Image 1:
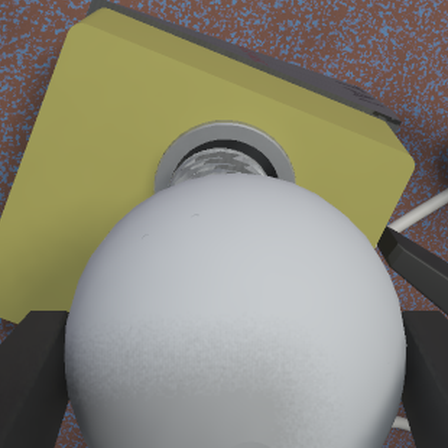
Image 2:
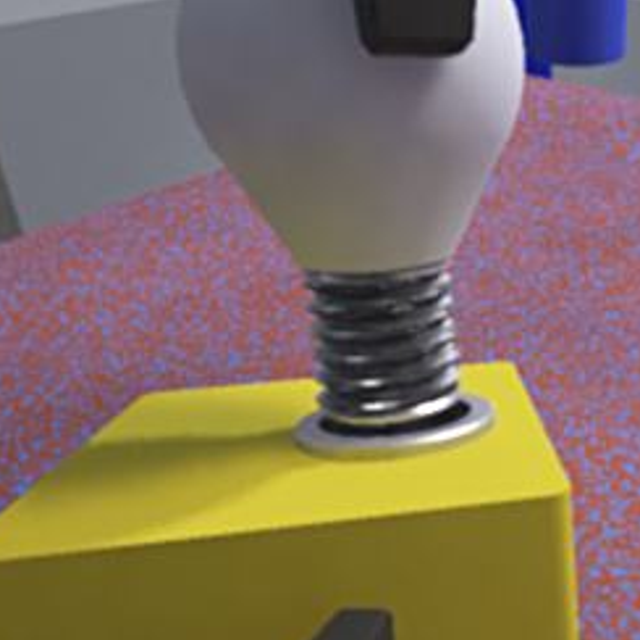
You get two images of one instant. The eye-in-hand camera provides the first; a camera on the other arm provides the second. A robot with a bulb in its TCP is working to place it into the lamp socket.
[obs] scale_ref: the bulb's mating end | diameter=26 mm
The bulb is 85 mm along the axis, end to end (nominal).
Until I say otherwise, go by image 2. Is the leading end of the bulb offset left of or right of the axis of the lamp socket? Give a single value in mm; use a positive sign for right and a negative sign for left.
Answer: -1
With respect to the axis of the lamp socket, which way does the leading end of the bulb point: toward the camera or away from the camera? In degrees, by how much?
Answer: Away, 4 deg
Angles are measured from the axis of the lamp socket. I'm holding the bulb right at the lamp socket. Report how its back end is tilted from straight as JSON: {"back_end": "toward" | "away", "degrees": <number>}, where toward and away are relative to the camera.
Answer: {"back_end": "toward", "degrees": 4}
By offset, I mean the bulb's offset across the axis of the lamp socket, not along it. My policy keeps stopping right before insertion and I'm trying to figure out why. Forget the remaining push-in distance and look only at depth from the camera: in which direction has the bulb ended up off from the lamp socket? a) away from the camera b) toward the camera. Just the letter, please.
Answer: a
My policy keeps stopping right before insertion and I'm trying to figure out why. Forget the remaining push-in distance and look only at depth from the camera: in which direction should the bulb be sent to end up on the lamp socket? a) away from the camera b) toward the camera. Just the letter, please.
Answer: b
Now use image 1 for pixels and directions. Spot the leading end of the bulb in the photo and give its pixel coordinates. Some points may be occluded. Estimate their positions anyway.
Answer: [219, 196]
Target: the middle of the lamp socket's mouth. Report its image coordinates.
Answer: [225, 192]
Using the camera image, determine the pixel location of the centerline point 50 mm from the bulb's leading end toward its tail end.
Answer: [232, 312]
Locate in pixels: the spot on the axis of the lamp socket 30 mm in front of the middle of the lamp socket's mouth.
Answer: [223, 247]
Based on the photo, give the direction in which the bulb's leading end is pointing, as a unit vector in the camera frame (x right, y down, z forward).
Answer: [-0.06, -0.26, 0.96]
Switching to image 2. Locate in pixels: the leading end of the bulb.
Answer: [391, 401]
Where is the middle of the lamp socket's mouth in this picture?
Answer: [396, 414]
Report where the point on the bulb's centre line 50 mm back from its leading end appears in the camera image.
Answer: [363, 113]
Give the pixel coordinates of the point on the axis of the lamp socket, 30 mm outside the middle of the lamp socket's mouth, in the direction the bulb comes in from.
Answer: [380, 246]
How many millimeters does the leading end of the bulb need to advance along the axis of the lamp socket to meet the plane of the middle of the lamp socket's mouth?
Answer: 2 mm
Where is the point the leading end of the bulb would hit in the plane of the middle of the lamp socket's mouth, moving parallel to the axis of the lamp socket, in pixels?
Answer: [392, 413]
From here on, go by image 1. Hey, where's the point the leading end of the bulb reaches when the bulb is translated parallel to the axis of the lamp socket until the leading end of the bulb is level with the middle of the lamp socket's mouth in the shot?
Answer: [219, 192]
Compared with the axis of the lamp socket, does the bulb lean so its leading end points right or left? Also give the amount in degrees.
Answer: Left, 4 deg
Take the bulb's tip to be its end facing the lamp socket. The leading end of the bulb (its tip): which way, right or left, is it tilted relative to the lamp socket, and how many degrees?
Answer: Left, 4°
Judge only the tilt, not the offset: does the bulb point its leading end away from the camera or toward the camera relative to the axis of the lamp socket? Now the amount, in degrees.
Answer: Toward, 1 deg
